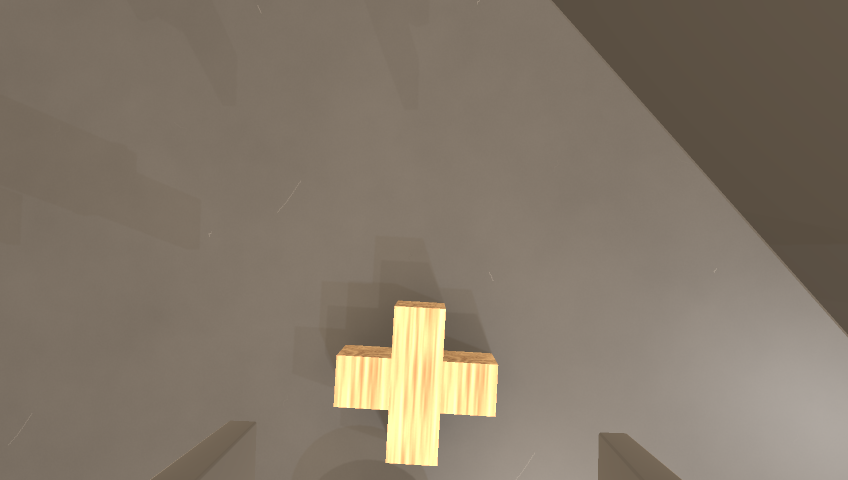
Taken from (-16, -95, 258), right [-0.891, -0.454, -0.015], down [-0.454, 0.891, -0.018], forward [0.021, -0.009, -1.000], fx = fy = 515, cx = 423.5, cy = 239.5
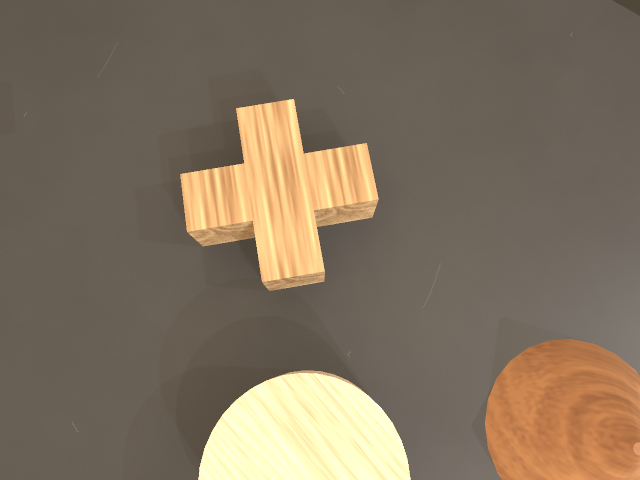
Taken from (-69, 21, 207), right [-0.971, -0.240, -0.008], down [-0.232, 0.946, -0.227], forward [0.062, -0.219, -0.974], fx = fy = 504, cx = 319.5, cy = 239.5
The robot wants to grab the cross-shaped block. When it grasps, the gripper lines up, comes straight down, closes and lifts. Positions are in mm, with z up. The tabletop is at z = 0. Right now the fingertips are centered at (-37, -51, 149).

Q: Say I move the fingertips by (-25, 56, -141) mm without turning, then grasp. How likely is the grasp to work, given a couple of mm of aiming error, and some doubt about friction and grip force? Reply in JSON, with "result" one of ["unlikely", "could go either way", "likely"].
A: {"result": "unlikely"}

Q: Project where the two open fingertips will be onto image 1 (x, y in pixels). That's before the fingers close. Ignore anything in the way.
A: (348, 474) and (497, 479)

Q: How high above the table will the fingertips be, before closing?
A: 8 mm
